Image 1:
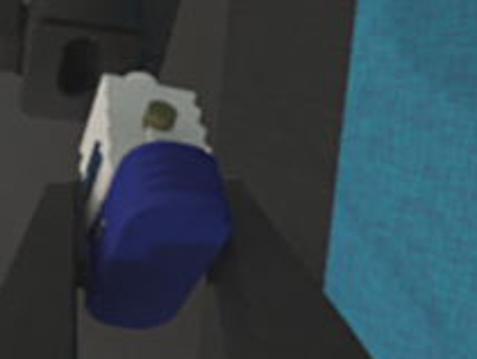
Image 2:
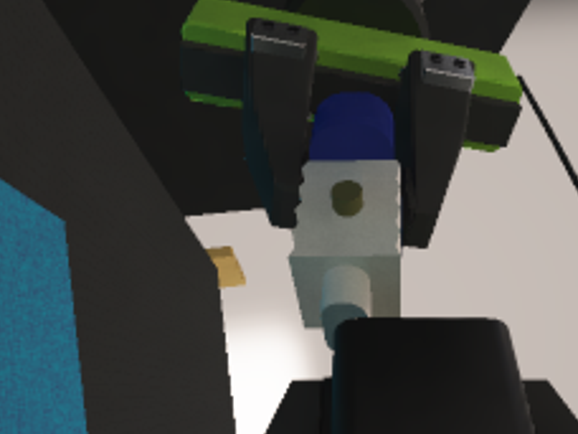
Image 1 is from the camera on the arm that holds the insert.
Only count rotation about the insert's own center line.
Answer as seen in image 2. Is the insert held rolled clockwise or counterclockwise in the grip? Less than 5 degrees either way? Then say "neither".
Counterclockwise
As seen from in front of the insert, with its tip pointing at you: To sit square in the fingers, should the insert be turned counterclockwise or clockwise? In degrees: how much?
14 degrees clockwise
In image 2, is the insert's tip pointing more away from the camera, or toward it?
Toward
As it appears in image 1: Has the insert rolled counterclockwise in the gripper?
No
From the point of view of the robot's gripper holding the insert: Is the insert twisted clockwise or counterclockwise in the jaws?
Clockwise
